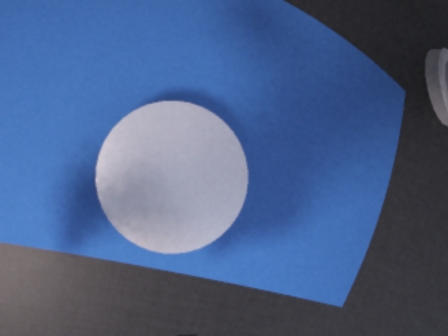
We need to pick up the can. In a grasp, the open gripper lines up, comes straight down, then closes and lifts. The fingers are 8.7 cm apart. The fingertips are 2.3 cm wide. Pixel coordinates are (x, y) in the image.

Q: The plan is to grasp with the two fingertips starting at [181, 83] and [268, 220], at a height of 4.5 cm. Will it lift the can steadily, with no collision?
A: No
